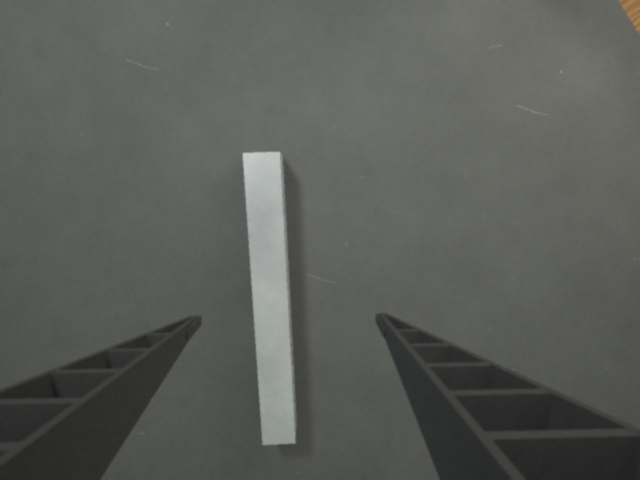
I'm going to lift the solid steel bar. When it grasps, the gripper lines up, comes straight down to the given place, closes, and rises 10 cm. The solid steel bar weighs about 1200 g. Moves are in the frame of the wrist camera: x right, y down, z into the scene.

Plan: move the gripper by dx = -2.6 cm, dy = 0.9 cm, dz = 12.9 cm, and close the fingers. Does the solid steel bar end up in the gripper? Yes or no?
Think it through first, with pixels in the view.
Open fingertips: (223, 294) and (317, 293)
Their height above the table: 0.7 cm
Way in: clear.
The fingers overlap it by 2.0 cm from their tips.
Width at the pads: 2.5 cm
Once gripped, the pads press on it head-on.
Weight: about 1200 g
Center of mass: (272, 301), 0.4 cm horizontally from the middle of where it's gripped
The pads can hold that.
Answer: Yes
